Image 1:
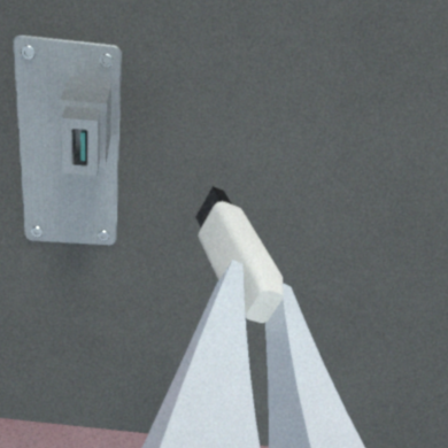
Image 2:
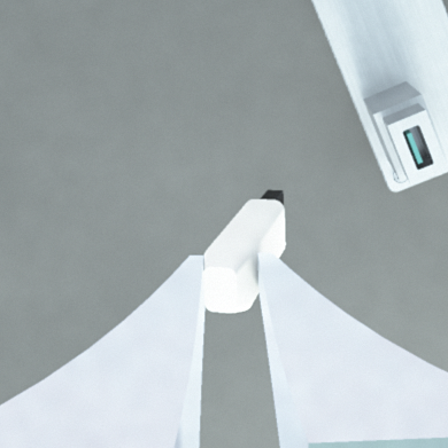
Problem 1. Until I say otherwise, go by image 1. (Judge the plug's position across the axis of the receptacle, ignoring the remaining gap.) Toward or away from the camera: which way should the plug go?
Toward the camera
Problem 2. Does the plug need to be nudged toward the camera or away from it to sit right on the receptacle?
Toward it
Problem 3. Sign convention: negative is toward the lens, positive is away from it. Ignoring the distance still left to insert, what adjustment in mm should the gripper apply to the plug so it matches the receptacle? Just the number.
-5.8
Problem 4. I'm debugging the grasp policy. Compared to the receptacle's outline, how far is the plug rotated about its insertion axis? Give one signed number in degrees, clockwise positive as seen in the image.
21.8°
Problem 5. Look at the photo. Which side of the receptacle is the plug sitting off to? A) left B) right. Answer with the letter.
B
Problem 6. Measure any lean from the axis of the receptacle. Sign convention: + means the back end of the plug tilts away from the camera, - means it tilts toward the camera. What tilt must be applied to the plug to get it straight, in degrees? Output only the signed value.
-3.7
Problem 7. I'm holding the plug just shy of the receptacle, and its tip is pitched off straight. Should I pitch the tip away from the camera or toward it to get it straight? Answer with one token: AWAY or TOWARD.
AWAY
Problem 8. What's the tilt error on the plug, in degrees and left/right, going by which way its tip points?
11.4° left
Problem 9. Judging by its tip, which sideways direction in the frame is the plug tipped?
Left
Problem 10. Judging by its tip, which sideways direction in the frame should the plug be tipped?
Right
